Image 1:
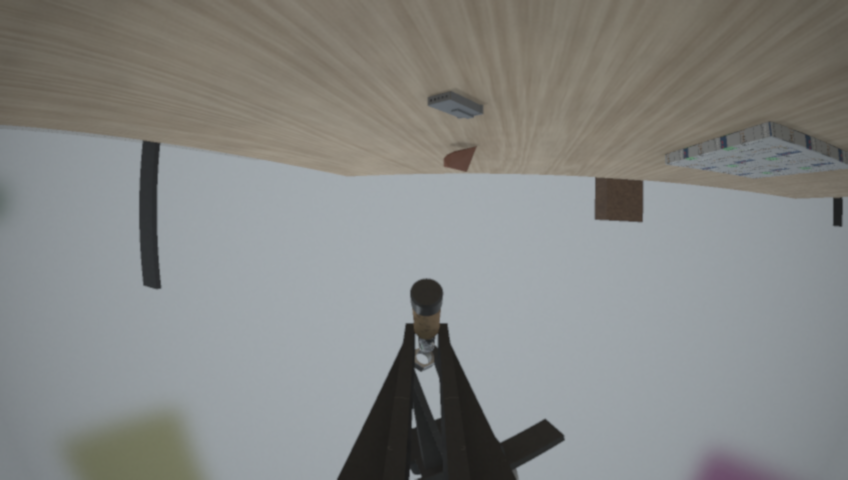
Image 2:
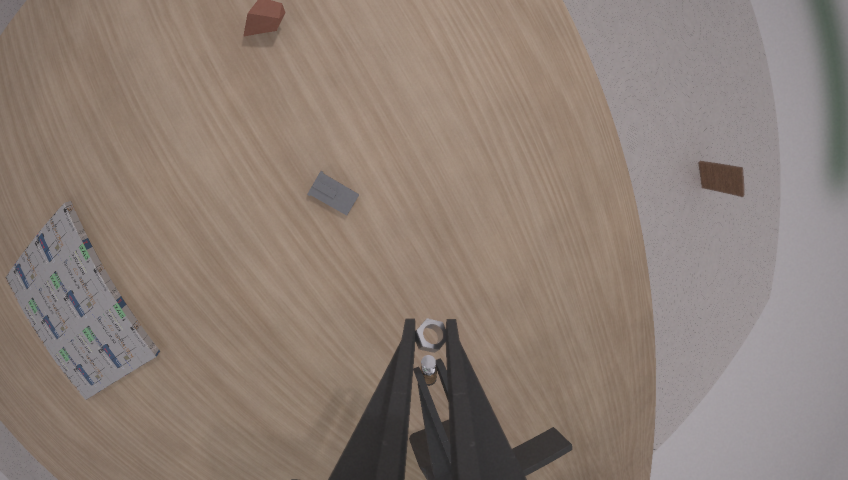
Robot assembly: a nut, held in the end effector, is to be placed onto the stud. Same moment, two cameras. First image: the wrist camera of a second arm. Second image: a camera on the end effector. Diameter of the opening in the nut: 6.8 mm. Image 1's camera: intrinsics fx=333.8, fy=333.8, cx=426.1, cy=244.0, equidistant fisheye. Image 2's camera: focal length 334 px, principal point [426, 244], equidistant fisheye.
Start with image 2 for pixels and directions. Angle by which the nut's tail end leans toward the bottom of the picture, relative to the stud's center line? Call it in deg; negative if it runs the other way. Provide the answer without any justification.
1

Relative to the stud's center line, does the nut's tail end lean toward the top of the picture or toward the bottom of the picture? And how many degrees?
1° down

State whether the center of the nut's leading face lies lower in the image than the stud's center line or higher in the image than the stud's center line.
higher

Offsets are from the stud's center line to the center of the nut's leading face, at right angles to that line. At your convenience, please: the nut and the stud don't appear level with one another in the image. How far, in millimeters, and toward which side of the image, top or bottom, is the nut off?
Toward the top, 3 mm

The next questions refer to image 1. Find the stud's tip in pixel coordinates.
[426, 345]

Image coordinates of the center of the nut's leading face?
[424, 356]

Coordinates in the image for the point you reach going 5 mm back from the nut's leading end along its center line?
[420, 360]

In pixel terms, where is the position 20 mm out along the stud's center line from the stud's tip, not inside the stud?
[426, 358]

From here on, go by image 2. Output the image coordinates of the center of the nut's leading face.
[428, 337]

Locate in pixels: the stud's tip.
[428, 361]

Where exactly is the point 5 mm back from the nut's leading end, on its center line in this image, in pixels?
[433, 334]

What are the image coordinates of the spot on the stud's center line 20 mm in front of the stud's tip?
[428, 349]

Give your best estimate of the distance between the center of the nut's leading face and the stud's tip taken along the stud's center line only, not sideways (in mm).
26

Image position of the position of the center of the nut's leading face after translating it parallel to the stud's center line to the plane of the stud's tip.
[428, 355]

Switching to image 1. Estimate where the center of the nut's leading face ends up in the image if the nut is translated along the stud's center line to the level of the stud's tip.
[423, 338]
